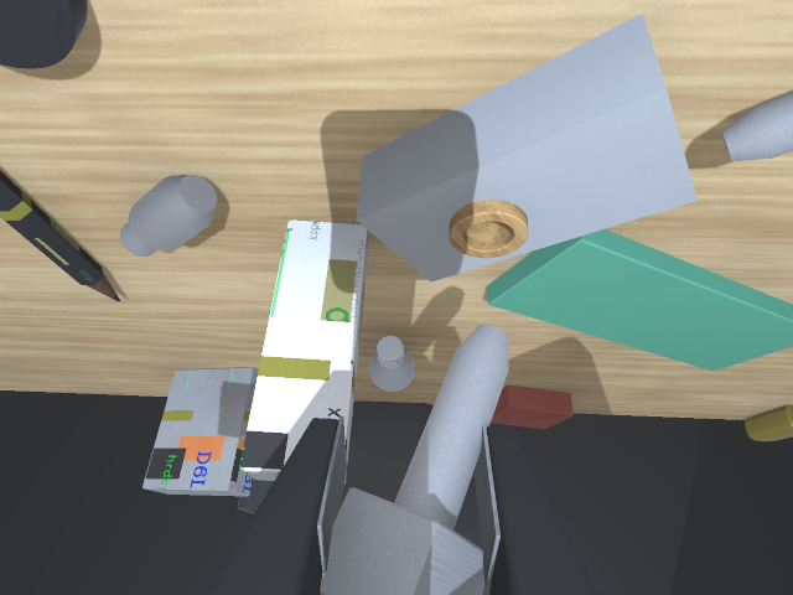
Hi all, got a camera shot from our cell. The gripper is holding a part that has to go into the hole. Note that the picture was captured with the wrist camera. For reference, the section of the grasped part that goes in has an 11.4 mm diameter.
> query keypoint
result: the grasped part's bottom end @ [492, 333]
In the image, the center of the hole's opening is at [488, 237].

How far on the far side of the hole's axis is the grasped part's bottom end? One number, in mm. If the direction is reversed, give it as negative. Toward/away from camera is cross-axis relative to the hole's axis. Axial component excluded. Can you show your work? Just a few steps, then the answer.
Tip at [492, 333], hole at [488, 237]
Gap along the axis ≈ 24.6 mm
Pushed straight in, it lands at [488, 239]
Its miss has a component of 1.9 px farther from the camera
Scale that way ≈ 2.47 px/mm
Offset = 1.9 / 2.47 = 0.8 mm
=> 0.8
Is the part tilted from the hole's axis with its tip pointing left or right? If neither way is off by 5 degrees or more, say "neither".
right
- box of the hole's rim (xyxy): [463, 222, 513, 251]
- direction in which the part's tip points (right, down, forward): [0.40, -0.81, 0.43]
